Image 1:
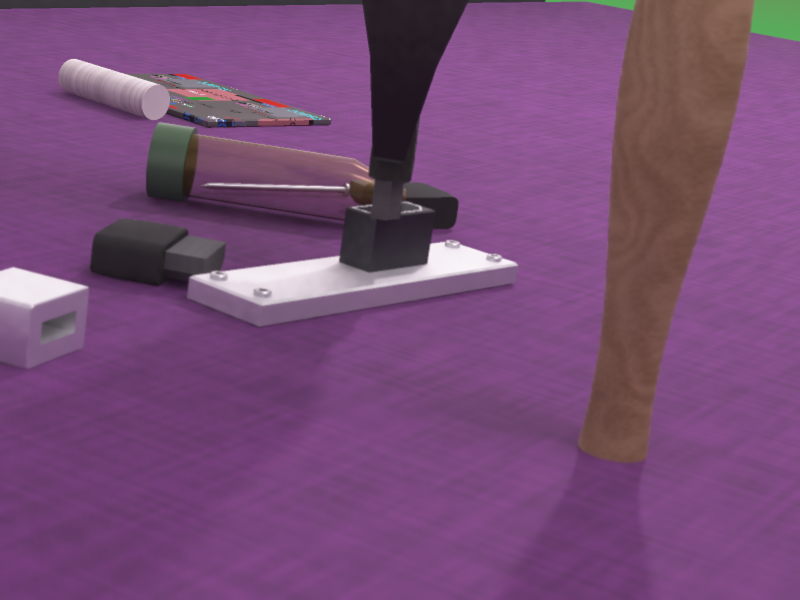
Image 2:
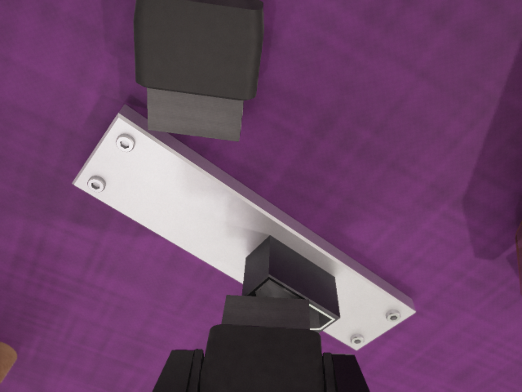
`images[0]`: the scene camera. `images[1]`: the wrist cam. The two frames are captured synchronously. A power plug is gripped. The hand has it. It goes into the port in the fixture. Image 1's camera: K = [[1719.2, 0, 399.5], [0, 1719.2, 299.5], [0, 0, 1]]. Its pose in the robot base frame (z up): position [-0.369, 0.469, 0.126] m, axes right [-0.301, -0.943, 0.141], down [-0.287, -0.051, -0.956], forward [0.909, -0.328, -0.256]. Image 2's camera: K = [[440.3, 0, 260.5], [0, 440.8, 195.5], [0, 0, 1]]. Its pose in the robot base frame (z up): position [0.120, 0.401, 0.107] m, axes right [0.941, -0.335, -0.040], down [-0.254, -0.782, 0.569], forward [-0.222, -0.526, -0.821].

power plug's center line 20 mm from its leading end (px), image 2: (262, 370)
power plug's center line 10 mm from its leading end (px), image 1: (390, 177)
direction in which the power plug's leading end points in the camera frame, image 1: [-0.12, 0.95, 0.28]
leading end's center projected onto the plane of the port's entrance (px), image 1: (386, 212)
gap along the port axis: 0.5 mm
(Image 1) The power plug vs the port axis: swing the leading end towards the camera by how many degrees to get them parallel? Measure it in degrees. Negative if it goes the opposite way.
1.5
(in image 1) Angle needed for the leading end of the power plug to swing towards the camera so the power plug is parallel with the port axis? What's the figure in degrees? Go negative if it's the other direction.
1.5
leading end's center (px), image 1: (386, 211)
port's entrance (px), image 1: (391, 208)
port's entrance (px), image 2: (291, 308)
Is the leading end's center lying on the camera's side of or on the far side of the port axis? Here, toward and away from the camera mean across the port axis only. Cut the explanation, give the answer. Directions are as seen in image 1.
camera's side
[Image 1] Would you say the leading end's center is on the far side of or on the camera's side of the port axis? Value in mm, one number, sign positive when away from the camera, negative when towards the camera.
-6.8
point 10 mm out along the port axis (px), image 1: (396, 174)
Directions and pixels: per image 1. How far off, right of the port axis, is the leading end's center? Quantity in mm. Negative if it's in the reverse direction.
-1.3
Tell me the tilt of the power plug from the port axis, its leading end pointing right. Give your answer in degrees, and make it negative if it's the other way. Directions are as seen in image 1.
1.3
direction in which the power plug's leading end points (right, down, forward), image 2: [0.07, -0.55, 0.83]
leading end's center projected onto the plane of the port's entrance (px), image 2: (267, 305)
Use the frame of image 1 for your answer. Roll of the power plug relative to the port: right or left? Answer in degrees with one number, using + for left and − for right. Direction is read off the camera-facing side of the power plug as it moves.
-37.9
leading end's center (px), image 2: (267, 306)
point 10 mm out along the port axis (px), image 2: (292, 338)
